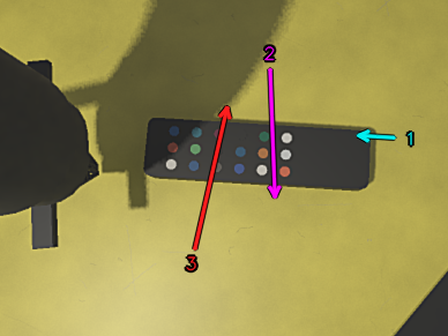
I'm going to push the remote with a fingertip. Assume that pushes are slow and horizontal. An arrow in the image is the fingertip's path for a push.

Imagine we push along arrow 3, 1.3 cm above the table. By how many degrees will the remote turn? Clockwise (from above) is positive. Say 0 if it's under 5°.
37
